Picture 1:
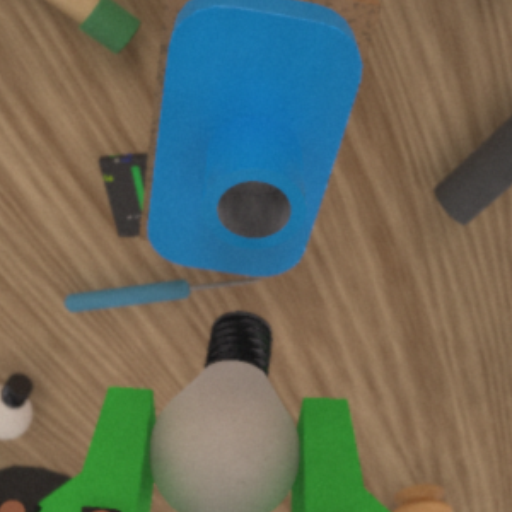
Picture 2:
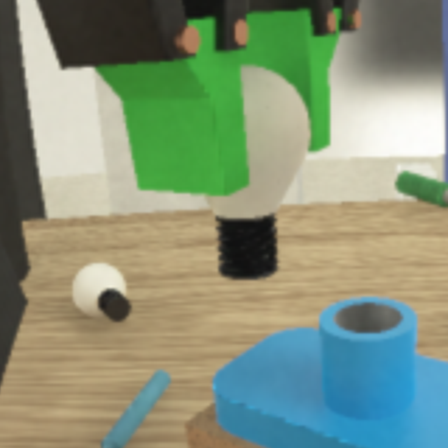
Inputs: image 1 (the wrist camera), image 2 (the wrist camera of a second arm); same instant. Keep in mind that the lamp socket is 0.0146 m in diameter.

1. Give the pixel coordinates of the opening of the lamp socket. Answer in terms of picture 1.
(254,210)
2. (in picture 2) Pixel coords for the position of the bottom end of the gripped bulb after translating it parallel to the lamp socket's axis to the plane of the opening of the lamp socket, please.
(251,296)
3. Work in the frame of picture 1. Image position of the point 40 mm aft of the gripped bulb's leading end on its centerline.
(218,493)
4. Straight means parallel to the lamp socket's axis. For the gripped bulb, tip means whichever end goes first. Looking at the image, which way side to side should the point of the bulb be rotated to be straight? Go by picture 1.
Left
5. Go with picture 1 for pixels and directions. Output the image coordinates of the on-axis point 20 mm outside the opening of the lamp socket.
(252,283)
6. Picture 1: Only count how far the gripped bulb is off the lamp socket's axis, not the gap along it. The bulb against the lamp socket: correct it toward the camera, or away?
toward the camera
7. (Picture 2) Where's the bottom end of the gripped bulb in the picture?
(248,271)
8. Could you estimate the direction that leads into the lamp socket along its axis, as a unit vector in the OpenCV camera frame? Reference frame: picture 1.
[0.08, -0.72, 0.68]
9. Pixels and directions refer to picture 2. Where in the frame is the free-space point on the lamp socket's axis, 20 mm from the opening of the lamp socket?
(366,227)
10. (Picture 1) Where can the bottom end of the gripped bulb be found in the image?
(242,330)
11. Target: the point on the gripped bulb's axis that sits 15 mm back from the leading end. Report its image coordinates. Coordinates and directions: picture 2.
(245,206)
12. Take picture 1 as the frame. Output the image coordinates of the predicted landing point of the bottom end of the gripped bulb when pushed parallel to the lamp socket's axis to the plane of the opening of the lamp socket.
(243,309)
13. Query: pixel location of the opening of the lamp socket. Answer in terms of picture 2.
(367,317)
